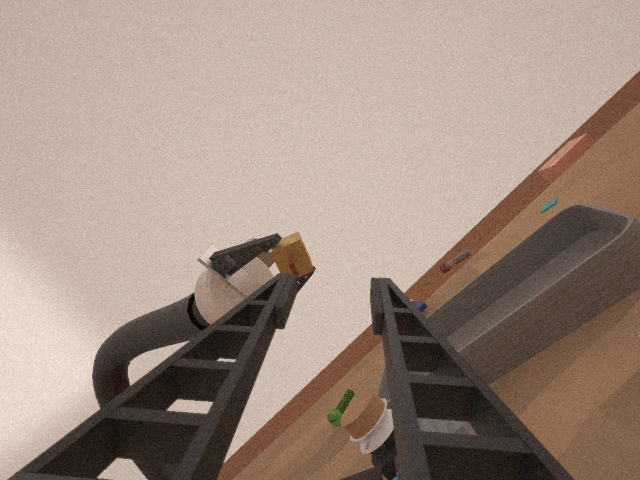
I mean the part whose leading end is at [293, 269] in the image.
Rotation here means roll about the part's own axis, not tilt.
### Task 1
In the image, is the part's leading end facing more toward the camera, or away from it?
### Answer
Toward
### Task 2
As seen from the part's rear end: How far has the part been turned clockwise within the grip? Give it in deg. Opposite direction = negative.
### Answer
-23
